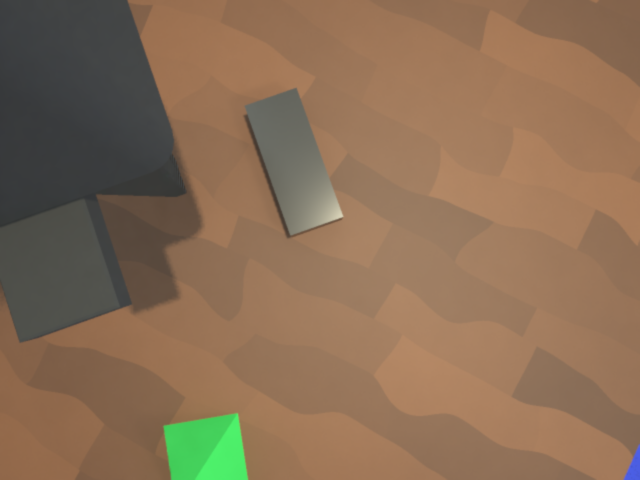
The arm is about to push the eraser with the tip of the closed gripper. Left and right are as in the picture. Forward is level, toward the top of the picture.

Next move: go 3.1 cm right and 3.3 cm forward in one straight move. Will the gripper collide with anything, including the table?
Yes
